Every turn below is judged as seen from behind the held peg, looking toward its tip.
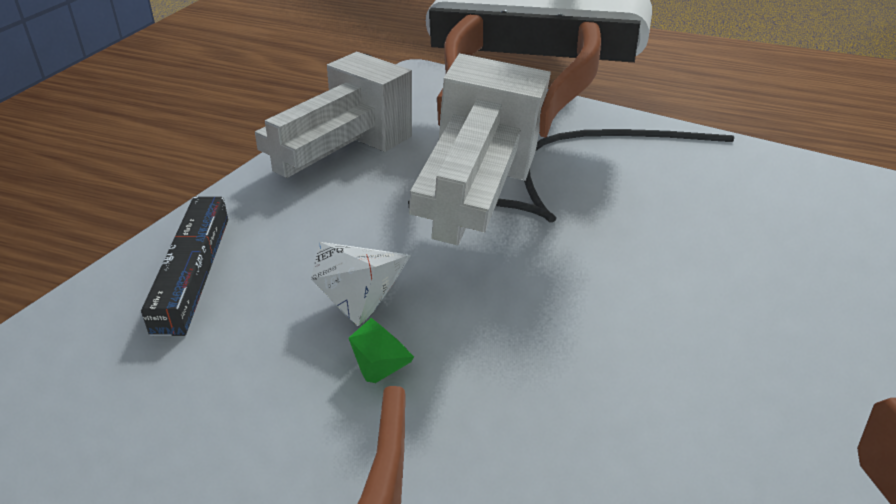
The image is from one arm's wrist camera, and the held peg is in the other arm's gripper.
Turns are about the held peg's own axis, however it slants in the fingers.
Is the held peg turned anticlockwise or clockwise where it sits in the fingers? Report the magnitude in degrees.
anticlockwise, 7°
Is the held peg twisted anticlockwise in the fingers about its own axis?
yes
